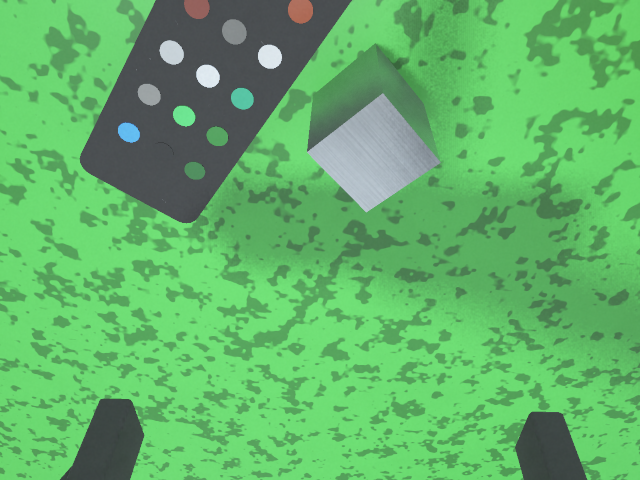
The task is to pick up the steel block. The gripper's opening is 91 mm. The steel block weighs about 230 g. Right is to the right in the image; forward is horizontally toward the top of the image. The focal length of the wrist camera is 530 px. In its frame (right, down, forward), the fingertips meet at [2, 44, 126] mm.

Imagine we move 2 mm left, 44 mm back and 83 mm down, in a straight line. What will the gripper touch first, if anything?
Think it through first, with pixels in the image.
Path of the gripper's tip: [328, 423] to [325, 305]
Height above the table: 100 mm to 17 mm
Nothing is in the way.
Answer: Nothing
